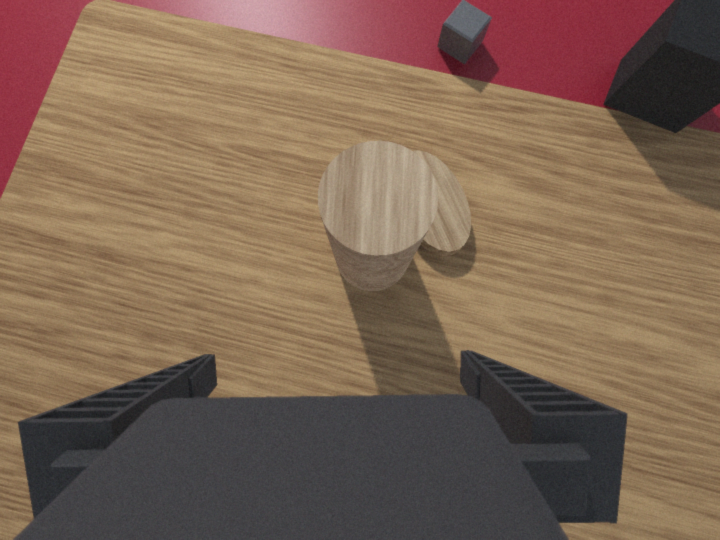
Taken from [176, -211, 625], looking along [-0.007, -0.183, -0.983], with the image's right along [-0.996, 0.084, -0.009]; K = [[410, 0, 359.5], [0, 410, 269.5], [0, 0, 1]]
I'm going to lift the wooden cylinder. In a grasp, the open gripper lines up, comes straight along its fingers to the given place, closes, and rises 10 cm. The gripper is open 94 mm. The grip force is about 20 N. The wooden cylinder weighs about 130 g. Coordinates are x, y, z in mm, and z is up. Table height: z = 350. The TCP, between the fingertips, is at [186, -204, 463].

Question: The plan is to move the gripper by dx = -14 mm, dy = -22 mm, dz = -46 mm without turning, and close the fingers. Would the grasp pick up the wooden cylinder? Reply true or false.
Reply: false

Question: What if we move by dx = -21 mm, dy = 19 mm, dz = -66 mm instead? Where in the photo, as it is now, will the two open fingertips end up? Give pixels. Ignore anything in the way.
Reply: [300, 394] and [475, 392]

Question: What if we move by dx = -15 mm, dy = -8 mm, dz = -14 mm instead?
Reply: [263, 346] and [486, 343]

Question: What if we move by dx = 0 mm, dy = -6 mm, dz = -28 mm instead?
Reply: [237, 352] and [444, 349]

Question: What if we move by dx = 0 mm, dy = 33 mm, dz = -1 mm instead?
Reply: [219, 459] and [470, 455]
